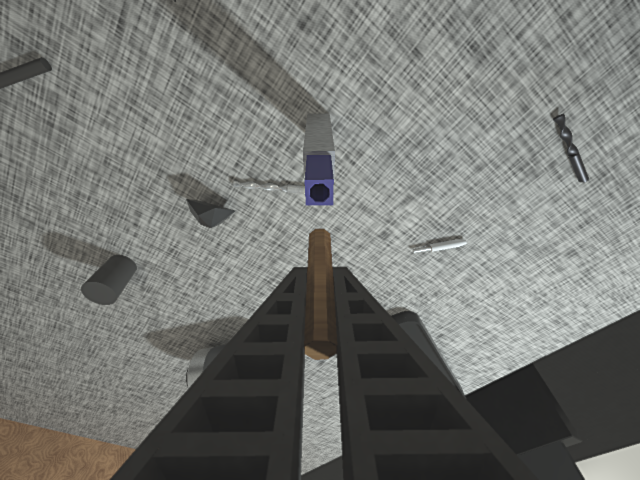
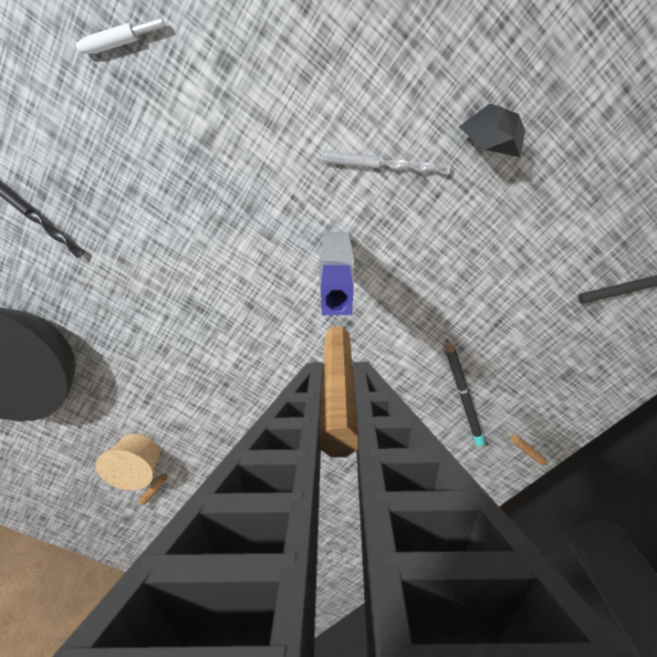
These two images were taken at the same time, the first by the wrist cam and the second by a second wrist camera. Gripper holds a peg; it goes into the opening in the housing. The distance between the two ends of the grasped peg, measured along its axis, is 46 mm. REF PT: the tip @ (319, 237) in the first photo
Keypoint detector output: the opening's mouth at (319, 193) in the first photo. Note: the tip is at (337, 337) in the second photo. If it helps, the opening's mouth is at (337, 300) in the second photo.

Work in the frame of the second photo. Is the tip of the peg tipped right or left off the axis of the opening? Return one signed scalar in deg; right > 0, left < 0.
0
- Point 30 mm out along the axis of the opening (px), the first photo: (319, 229)
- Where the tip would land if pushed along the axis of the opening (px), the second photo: (337, 299)
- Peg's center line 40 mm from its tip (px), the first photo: (320, 330)
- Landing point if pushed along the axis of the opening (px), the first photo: (319, 193)
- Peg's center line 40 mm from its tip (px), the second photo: (338, 423)
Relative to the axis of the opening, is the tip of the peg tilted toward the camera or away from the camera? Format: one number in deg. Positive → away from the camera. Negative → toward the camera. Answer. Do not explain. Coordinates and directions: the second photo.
0
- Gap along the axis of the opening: 34.2 mm
